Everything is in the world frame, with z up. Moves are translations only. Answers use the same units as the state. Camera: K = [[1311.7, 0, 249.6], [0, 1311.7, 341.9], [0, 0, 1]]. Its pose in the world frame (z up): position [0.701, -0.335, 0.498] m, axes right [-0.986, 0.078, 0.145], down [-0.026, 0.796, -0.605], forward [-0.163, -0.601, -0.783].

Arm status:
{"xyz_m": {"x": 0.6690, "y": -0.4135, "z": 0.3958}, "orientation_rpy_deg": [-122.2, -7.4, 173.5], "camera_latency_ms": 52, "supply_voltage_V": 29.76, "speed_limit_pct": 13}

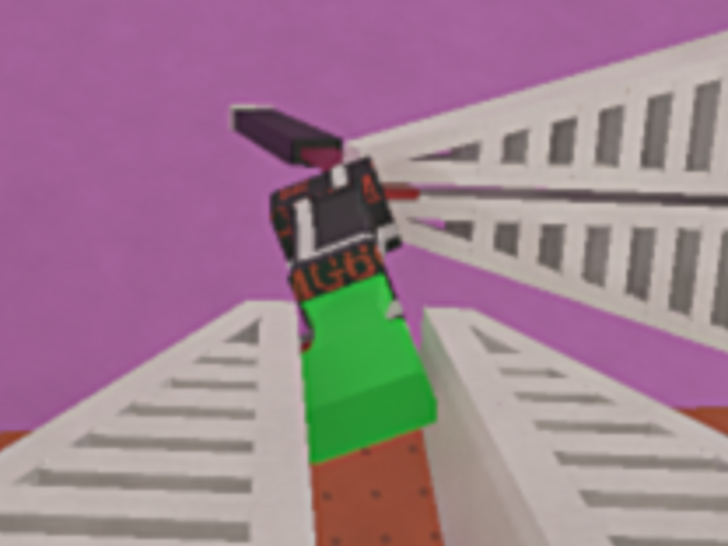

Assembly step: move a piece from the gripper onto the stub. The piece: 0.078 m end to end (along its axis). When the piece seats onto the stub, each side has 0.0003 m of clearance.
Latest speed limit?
13%

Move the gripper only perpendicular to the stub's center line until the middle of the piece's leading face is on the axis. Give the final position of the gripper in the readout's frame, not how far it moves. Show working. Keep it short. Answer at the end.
Now at {"x": 0.6690, "y": -0.4135, "z": 0.3958}
Move by {"x": -0.0104, "y": -0.0013, "z": 0.0016}
x: 0.6690 - 0.0104 = 0.6586
y: -0.4135 - 0.0013 = -0.4148
z: 0.3958 + 0.0016 = 0.3974
Answer: {"x": 0.6586, "y": -0.4148, "z": 0.3974}
